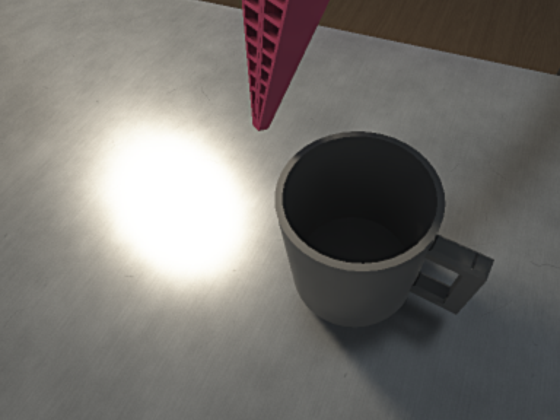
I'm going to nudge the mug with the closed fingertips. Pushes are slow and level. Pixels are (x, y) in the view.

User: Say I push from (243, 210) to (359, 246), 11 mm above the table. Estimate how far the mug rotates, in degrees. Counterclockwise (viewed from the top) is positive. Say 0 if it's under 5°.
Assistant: -43
